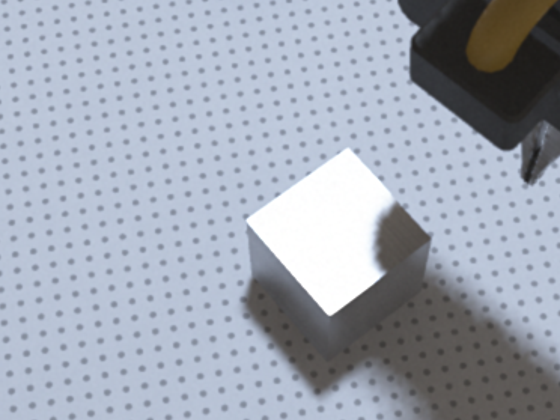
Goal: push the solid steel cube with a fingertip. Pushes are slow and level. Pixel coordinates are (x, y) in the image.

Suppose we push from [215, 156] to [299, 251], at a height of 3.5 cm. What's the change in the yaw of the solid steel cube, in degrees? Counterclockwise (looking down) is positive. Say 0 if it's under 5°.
18
